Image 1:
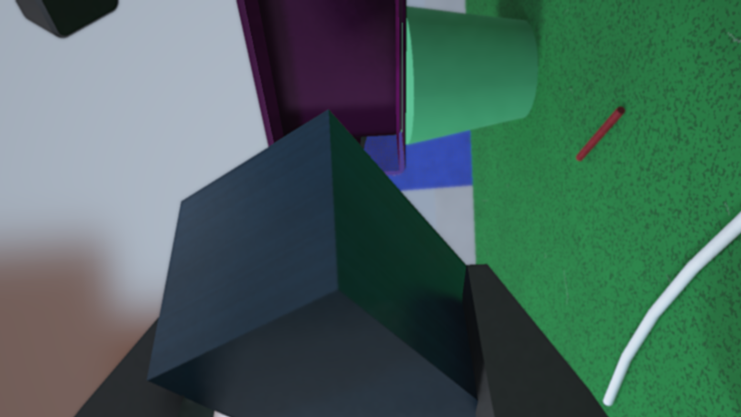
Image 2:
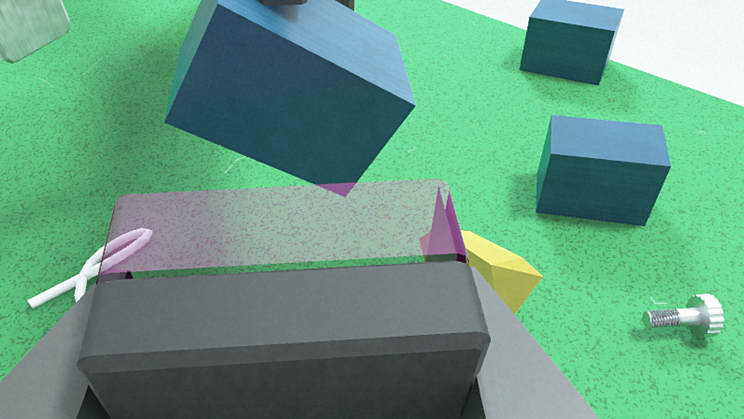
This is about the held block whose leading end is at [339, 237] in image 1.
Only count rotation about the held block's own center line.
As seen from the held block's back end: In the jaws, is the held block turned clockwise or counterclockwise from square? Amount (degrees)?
counterclockwise, 31°

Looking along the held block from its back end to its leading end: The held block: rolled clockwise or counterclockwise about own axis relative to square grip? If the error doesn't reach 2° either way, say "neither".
counterclockwise
